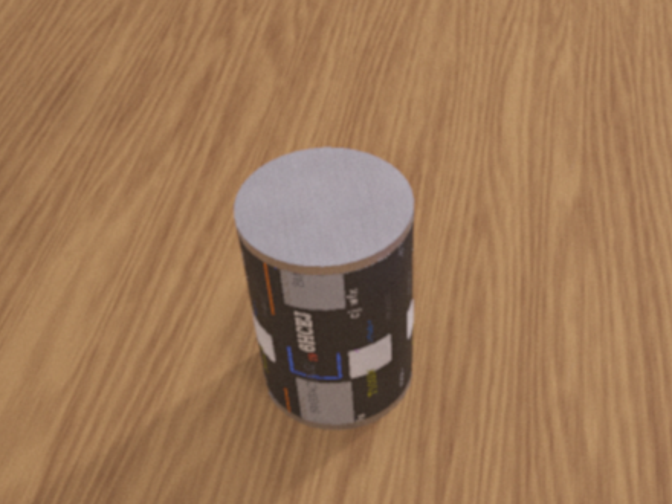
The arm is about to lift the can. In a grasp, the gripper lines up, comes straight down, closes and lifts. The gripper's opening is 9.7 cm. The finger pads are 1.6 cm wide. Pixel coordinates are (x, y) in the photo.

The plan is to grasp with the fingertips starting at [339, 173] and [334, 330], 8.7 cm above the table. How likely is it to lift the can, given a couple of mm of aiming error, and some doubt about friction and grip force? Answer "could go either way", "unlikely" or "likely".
likely
